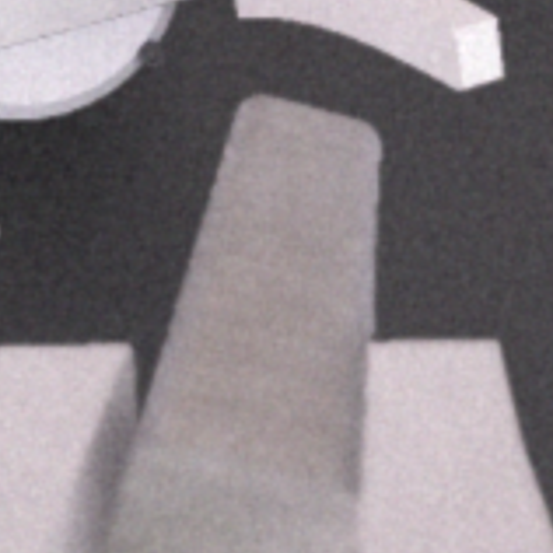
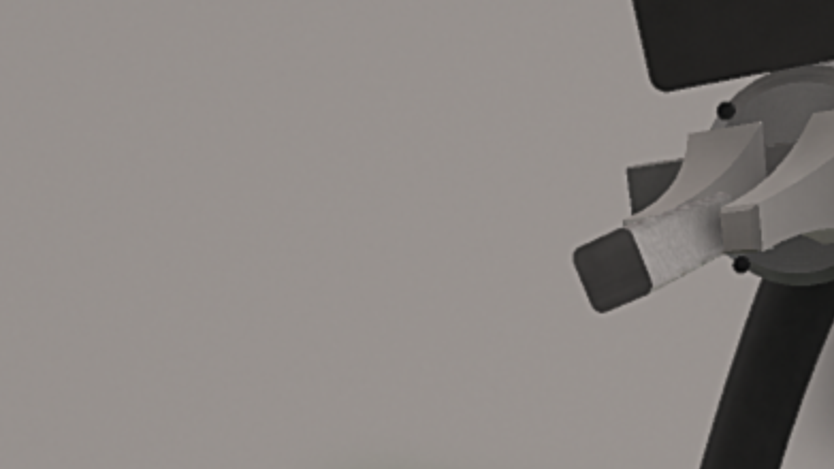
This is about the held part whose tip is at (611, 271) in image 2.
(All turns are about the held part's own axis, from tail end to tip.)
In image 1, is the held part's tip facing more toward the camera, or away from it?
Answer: Away

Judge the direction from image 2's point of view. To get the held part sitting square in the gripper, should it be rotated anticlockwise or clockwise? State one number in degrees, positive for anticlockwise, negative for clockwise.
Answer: -16

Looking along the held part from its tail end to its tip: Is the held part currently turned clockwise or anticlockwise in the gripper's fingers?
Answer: Clockwise
